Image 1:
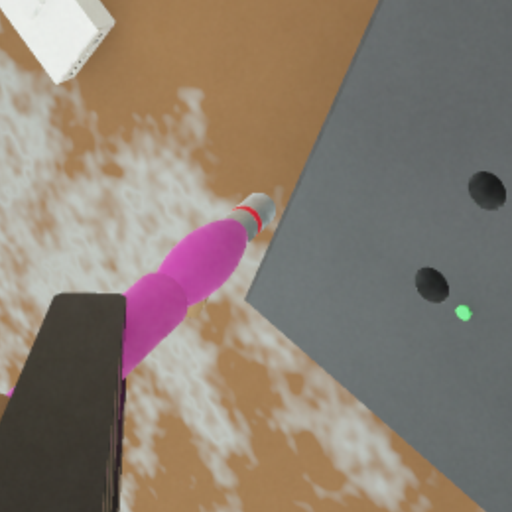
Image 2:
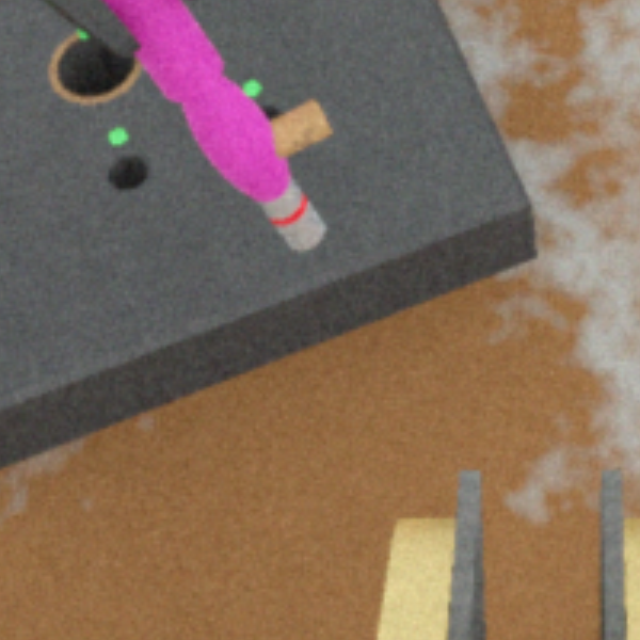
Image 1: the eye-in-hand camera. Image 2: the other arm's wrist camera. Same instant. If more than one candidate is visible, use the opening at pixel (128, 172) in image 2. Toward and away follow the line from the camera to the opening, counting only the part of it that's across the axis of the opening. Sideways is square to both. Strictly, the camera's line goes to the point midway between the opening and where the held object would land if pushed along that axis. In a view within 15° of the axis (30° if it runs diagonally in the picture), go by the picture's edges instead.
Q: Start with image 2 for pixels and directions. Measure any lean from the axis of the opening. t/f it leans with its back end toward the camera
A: false
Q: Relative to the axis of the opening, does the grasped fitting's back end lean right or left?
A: left
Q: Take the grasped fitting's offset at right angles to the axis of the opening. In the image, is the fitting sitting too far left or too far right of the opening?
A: Right
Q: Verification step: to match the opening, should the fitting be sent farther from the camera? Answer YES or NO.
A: YES
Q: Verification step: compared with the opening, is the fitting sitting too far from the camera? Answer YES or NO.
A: NO
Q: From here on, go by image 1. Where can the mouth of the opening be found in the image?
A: (487, 190)
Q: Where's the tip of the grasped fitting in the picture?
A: (261, 207)
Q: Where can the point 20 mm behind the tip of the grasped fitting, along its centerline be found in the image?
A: (198, 265)
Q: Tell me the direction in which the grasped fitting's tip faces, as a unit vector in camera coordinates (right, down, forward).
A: [0.42, -0.28, 0.86]
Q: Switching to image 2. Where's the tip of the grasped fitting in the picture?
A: (306, 234)
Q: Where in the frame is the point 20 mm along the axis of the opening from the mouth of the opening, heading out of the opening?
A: (89, 85)
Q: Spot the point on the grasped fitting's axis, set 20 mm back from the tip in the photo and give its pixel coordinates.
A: (233, 132)
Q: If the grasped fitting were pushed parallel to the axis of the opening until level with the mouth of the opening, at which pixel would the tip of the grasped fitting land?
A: (318, 272)
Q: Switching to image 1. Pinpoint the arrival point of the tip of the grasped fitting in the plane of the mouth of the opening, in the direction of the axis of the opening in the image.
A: (302, 181)
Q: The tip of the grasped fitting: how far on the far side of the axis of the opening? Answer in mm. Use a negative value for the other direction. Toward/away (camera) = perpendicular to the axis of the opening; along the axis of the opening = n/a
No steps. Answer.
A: 25.0
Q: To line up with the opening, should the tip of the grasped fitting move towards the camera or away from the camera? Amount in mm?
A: 25.0 mm towards
